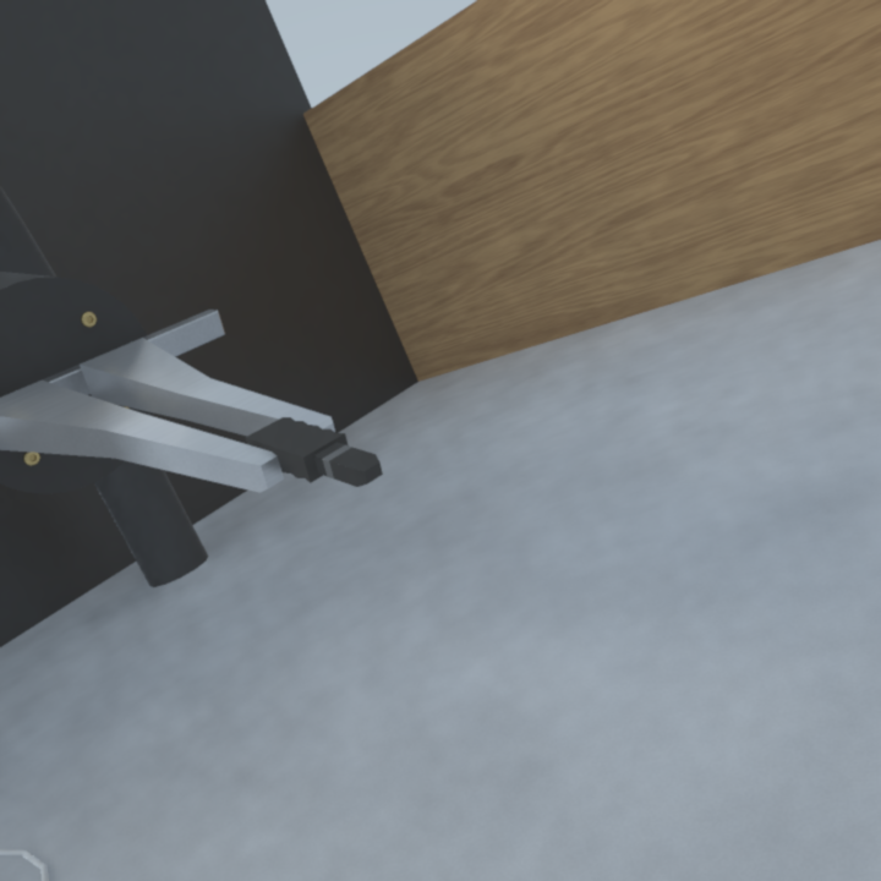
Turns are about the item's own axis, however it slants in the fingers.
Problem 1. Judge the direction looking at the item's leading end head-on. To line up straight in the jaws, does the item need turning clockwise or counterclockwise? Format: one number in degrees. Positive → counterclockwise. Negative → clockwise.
-0.4
